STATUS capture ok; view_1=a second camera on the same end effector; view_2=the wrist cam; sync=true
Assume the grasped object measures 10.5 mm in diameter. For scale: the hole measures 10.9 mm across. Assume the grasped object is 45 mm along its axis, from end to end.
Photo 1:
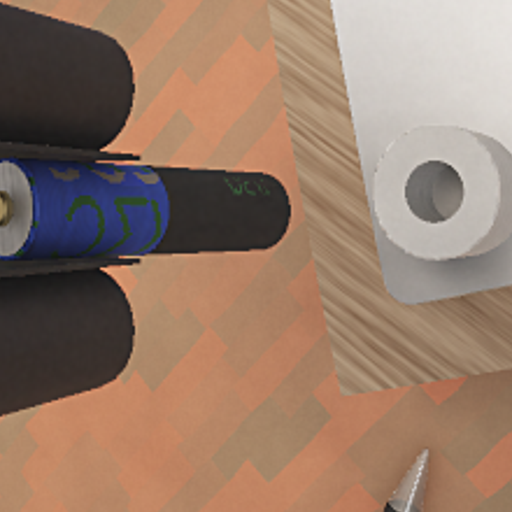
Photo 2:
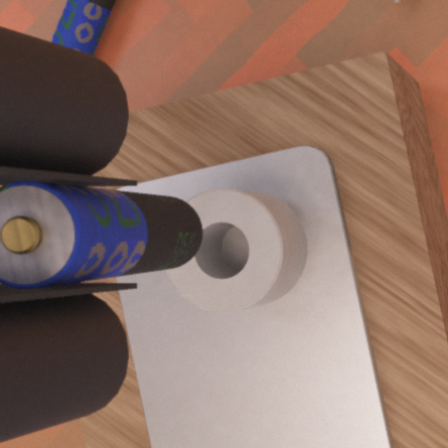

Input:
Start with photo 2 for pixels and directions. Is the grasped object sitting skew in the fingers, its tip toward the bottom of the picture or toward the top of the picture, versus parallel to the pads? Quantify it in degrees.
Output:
0 degrees
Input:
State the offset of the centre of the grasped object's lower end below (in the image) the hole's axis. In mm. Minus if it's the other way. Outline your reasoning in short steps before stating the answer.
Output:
Tip at (166, 232), hole at (221, 250)
Gap along the axis ≈ 44.2 mm
Pushed straight in, it lands at (267, 232)
Its miss has a component of 16.9 px toward the top of the picture
Scale that way ≈ 5.26 px/mm
Offset = 16.9 / 5.26 = 3.2 mm
So: -3.2
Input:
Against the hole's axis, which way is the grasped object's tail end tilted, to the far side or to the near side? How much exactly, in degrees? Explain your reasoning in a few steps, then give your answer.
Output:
If it were straight, the grasped object would be seen about 24° from end-on
It's seen about 17° from end-on
Its tail end leans 24 - 17 = 7° to the near side, so its tip points to the far side
So: near side, 7 degrees
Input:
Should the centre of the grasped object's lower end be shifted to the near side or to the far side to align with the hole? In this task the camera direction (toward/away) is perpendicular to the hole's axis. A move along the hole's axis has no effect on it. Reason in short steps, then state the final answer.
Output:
Photo 2: tip at (166, 232), hole at (221, 250)
Photo 1: tip at (261, 211), hole at (434, 191)
Let g be the gap along the axis, d the offset away from photo 2's camera, and s the offset downward in photo 2
s ≈ -3.2 mm
In photo 2 it looks 7.4 mm out along the axis: 0.36 g + 0.93 d + 0.02 s = 7.4
In photo 1 it looks 23.3 mm out along the axis: 0.34 g - 0.94 d + 0.09 s = 23.3
Solving: g = 44.2 mm, d = -9.1 mm
So: far side
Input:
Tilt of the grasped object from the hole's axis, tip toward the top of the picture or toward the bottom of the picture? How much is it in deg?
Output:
0 degrees
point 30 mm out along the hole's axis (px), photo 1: (364, 187)
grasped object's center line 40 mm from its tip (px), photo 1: (33, 209)
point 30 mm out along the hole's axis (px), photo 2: (150, 254)
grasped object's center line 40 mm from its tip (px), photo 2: (43, 234)
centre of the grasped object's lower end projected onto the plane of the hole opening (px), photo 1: (386, 211)
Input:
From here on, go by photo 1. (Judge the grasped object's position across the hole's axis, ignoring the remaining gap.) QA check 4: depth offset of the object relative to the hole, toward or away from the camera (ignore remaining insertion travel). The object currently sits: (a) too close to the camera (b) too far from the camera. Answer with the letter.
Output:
b
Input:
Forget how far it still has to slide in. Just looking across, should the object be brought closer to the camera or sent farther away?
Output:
closer
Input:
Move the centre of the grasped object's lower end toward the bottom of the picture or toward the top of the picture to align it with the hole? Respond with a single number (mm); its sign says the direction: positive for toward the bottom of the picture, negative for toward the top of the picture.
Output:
-3.8
